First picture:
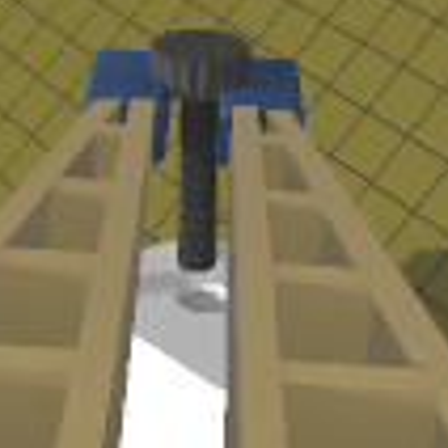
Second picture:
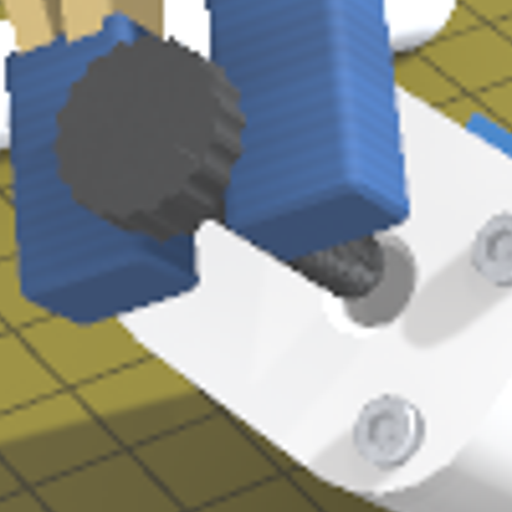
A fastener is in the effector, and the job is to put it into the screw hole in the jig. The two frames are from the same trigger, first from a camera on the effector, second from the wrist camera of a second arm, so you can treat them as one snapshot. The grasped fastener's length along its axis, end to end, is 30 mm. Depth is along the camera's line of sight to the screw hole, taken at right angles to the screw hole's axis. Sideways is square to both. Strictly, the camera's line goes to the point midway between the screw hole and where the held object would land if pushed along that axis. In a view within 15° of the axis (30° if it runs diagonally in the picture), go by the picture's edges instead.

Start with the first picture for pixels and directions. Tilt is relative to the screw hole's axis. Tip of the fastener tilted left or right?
Right
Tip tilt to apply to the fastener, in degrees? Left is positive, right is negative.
+2°
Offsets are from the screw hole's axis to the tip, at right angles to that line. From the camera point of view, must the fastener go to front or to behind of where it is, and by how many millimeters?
To front, 0.6 mm
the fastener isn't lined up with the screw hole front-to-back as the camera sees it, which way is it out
back, away from the camera
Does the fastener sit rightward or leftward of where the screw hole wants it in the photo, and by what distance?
Leftward, 1.4 mm
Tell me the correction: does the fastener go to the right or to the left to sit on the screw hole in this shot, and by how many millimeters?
To the right, 1.4 millimeters
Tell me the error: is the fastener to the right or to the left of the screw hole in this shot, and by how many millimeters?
To the left, 1.4 millimeters
